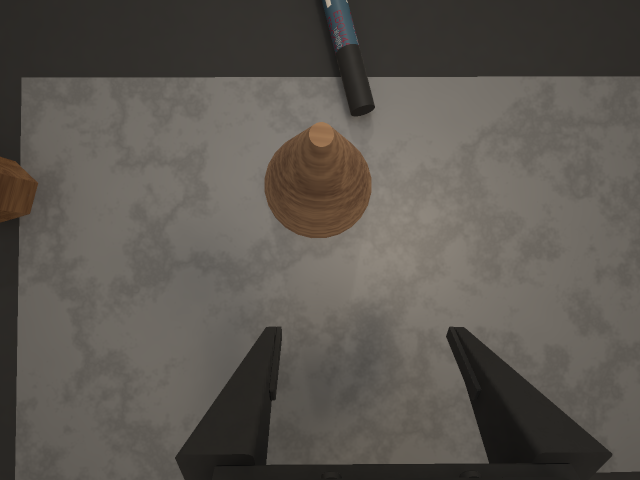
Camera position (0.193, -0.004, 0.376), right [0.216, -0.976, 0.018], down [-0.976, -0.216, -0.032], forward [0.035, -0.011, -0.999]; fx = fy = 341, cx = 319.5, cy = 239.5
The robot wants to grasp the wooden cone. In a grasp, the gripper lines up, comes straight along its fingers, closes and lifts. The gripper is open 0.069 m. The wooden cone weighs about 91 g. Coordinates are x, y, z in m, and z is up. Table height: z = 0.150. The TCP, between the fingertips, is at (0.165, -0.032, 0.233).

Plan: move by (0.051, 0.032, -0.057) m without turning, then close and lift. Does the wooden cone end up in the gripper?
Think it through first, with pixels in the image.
Open fingertips: (256, 211) and (374, 212)
Their height above the table: 0.026 m
Way in: clear.
The fingers overlap it by 0.010 m from their tips.
They only catch its edge, so the first finger pushes it aside.
Answer: No

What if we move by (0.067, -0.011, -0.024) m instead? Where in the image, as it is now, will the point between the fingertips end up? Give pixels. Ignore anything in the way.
(408, 191)

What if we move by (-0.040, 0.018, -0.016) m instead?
(302, 400)

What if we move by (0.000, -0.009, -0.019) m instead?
(377, 325)

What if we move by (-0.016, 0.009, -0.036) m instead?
(331, 341)
